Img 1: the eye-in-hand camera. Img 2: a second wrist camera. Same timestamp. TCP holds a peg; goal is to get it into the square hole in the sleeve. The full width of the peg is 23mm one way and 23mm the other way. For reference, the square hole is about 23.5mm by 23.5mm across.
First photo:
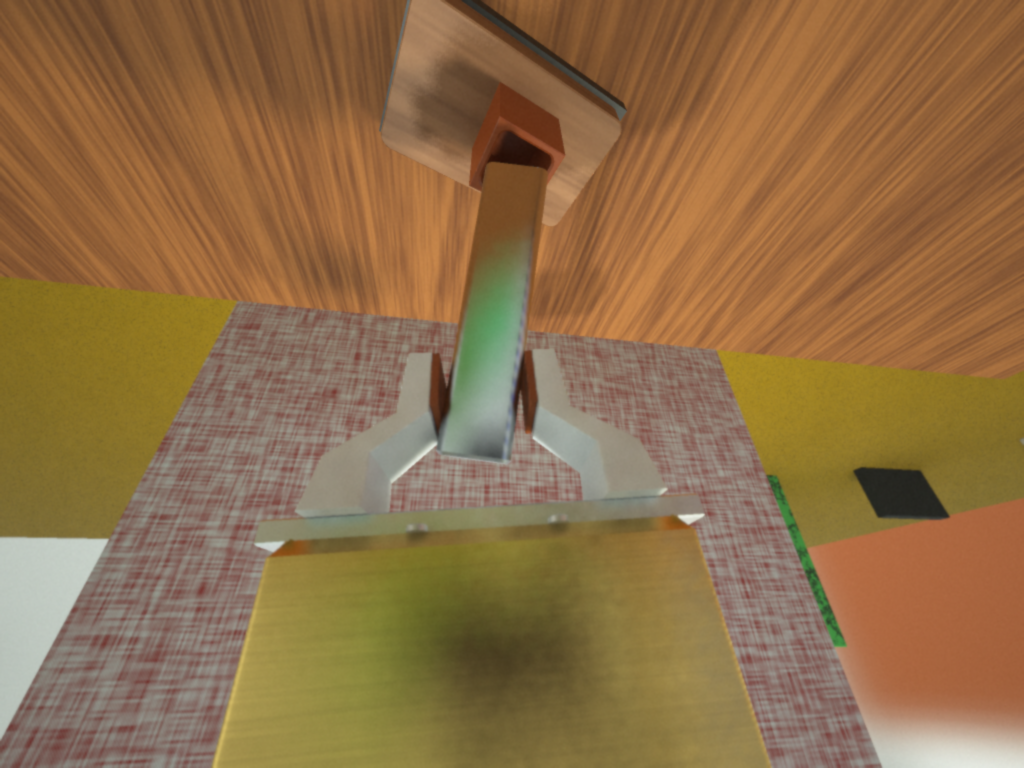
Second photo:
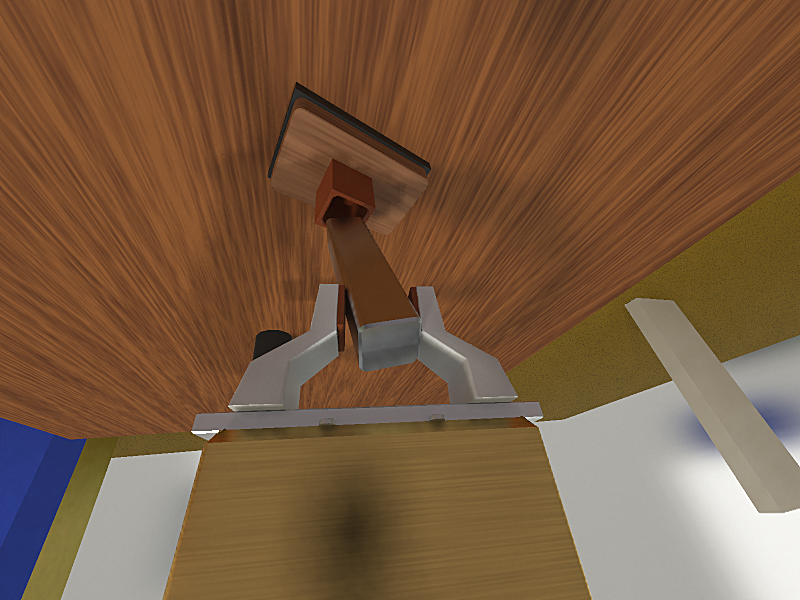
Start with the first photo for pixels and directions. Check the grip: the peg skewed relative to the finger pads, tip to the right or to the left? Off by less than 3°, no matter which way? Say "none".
right
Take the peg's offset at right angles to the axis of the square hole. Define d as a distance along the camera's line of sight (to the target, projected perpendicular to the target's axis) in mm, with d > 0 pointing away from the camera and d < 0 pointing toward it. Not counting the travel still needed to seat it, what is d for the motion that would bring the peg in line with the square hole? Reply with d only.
2.1
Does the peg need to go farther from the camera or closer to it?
Farther from the camera, by 2.1 mm.
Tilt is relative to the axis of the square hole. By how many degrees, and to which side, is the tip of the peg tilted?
9° to the right
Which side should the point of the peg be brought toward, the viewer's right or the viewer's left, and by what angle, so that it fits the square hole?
The viewer's left, 9°
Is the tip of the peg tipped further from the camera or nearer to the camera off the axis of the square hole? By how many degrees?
nearer, 20°
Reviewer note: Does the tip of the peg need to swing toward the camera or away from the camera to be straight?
The tip needs to swing 20° away from the camera.
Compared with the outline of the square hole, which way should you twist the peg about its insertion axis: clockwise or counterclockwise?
Twist it clockwise.
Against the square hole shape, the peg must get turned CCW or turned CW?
CW
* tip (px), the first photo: x=516, y=186
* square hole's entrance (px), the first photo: x=515, y=171
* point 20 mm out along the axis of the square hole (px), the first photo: x=516, y=198
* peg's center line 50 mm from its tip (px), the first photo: x=498, y=304
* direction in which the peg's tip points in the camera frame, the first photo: [0.13, -0.97, 0.22]
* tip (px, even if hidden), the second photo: x=345, y=235
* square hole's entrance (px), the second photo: x=344, y=216
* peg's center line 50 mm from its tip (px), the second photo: x=361, y=273
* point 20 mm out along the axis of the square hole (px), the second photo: x=345, y=238
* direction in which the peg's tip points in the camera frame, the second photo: [-0.29, -0.58, 0.76]
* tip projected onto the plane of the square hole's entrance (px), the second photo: x=344, y=219
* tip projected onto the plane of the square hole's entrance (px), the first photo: x=515, y=166
